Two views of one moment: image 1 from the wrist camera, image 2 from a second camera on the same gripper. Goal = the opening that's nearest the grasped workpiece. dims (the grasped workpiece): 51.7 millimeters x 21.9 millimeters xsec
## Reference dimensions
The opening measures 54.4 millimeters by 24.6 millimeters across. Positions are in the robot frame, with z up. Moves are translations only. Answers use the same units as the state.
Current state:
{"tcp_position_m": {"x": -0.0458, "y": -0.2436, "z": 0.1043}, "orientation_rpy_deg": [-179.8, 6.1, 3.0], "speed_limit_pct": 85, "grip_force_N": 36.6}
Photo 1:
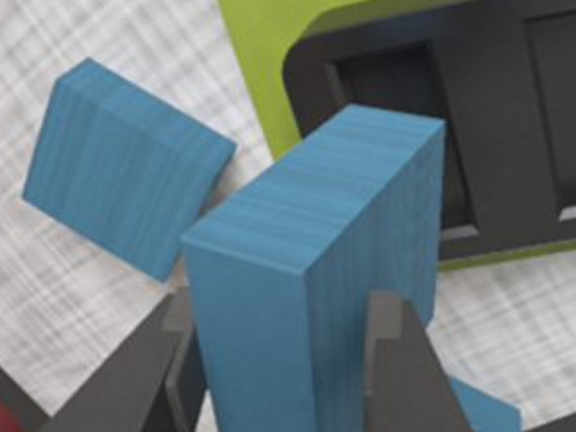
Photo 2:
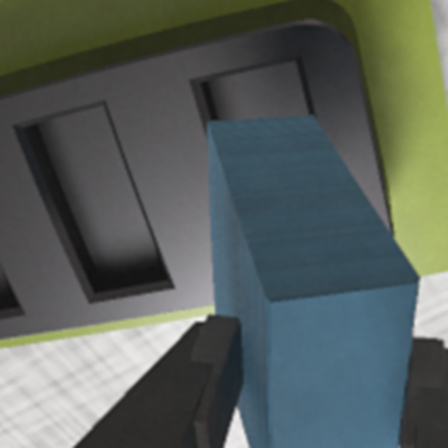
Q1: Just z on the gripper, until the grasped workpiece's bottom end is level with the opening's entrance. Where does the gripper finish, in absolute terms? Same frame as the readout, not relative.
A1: {"x": -0.0458, "y": -0.2436, "z": 0.0738}
